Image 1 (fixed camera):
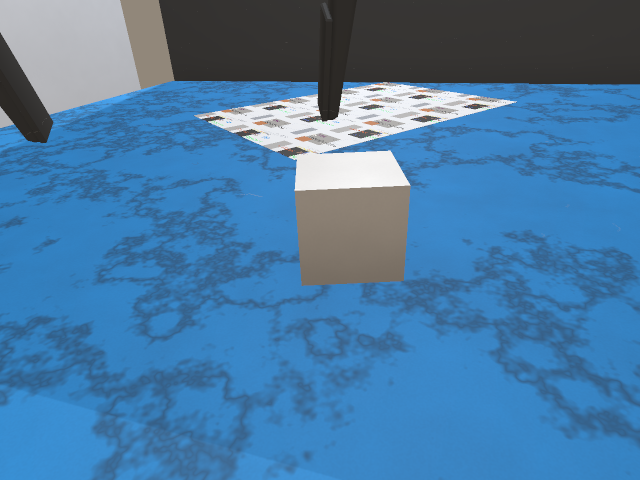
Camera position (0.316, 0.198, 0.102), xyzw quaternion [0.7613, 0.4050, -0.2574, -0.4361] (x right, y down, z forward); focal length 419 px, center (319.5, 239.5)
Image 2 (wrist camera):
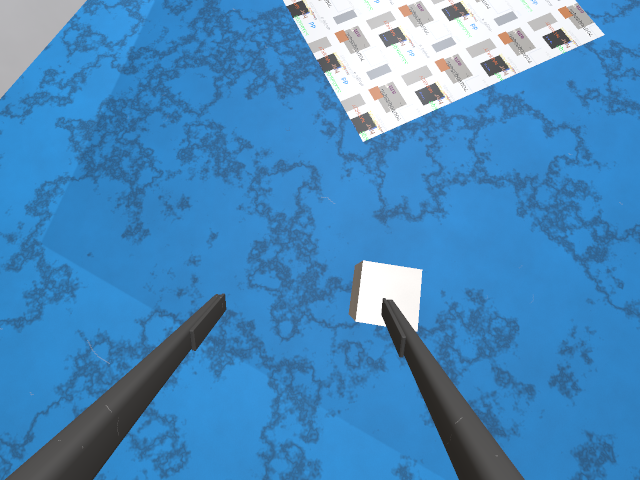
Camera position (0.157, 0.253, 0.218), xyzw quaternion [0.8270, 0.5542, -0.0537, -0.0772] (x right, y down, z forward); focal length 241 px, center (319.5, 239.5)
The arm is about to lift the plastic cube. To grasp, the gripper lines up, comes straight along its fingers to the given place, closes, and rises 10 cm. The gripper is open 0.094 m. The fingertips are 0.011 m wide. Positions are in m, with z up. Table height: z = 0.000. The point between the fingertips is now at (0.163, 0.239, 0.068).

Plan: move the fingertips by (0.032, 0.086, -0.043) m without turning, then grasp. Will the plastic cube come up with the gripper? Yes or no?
No

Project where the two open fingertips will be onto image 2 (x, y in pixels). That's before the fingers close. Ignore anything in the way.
(364, 294) and (485, 297)

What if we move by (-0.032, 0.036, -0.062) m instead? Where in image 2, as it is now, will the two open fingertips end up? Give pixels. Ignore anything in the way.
(280, 246) and (386, 249)

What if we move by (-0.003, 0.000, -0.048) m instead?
(247, 293) and (365, 297)

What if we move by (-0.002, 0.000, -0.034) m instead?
(242, 296) and (369, 300)

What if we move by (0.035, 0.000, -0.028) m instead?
(257, 346) and (392, 350)

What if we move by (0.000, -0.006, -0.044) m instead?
(240, 301) and (360, 304)

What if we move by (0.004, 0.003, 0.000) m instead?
(233, 306) and (389, 310)

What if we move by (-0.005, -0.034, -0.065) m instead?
(215, 306) and (324, 309)
